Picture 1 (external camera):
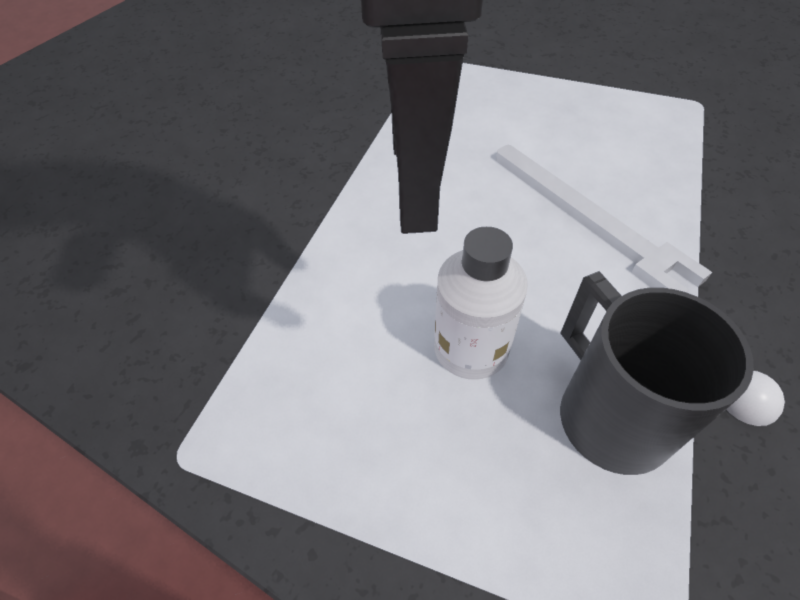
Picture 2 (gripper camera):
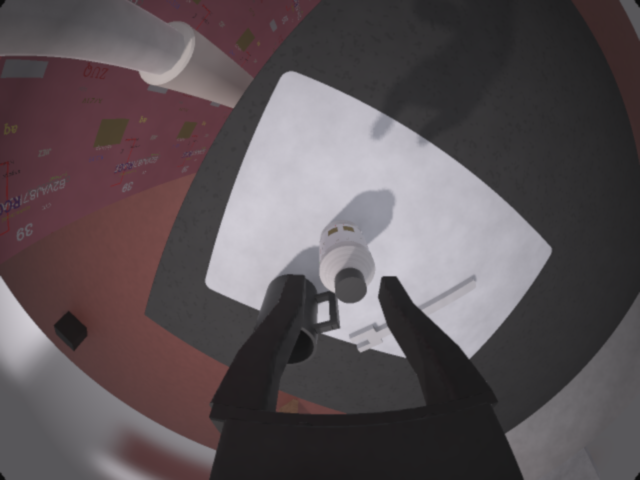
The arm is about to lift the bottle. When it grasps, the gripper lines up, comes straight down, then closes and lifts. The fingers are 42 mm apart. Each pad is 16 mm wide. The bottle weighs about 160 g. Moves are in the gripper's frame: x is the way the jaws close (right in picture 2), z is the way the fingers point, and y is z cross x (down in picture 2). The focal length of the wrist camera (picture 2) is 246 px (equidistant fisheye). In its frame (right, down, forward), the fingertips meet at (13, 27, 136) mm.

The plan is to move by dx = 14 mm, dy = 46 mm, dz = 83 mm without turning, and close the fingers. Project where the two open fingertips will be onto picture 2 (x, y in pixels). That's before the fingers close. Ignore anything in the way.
(324, 279) and (368, 279)

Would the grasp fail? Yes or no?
No

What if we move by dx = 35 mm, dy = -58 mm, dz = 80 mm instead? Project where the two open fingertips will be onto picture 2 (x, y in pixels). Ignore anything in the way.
(356, 167) and (406, 171)

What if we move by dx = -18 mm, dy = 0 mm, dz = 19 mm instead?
(278, 269) and (345, 270)

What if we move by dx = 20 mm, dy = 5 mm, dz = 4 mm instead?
(339, 290) and (407, 290)

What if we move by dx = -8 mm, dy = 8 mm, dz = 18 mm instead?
(295, 281) and (360, 282)

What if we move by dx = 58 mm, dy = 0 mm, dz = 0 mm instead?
(405, 287) and (464, 285)

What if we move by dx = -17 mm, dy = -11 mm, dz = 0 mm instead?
(274, 268) and (352, 270)

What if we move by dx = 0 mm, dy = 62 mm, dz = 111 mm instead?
(311, 277) and (350, 278)

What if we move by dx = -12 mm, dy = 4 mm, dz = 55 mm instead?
(293, 250) and (348, 252)
